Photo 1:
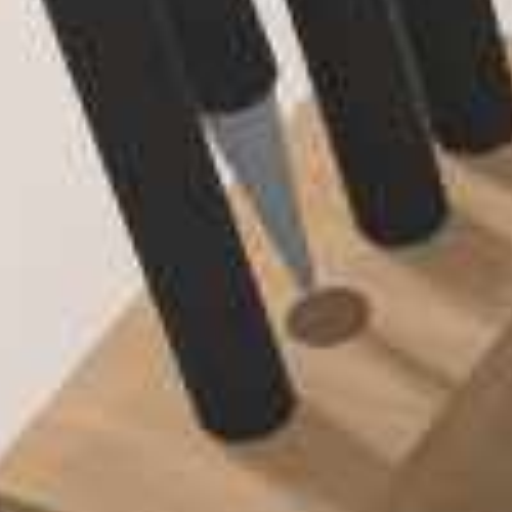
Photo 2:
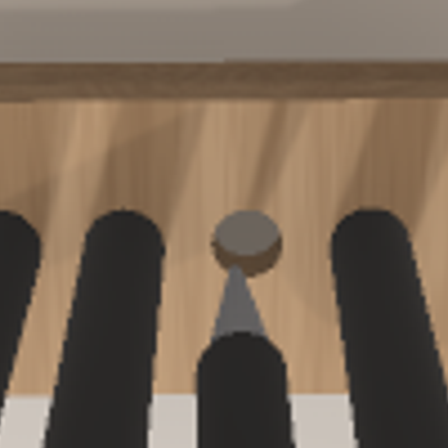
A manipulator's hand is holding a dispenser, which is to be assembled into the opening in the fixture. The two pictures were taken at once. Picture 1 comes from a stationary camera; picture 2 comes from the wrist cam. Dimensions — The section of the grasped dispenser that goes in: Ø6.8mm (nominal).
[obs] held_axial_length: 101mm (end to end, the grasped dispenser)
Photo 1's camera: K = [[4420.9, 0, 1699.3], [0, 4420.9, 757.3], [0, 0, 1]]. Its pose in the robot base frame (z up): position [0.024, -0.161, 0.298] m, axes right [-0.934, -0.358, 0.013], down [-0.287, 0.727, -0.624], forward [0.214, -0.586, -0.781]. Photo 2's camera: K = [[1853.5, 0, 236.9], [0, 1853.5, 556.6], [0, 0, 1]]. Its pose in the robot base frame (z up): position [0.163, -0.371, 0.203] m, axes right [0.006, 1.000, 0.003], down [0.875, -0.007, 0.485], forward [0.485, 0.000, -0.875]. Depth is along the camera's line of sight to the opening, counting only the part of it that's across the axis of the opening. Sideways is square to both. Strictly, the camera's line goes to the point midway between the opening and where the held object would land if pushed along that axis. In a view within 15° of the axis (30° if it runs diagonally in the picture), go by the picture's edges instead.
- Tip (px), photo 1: (308, 287)
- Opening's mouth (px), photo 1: (328, 316)
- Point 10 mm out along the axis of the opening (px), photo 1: (301, 233)
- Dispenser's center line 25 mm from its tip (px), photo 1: (224, 71)
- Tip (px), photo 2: (235, 271)
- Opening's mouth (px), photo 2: (247, 244)
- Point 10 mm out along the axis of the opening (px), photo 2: (247, 278)
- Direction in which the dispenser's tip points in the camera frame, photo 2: [-0.02, -0.51, 0.86]
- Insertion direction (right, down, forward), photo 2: [0.00, -0.48, 0.87]
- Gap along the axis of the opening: 1.6 mm
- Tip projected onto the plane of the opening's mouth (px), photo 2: (235, 266)
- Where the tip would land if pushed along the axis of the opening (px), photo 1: (312, 300)
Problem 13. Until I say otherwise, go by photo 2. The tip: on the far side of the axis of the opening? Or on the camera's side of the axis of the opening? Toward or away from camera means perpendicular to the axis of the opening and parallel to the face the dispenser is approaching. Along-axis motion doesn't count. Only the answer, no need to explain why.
Far side
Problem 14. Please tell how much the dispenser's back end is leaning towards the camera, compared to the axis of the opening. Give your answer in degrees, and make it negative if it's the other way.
-2
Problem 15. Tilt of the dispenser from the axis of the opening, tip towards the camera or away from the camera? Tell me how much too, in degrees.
Towards, 2°
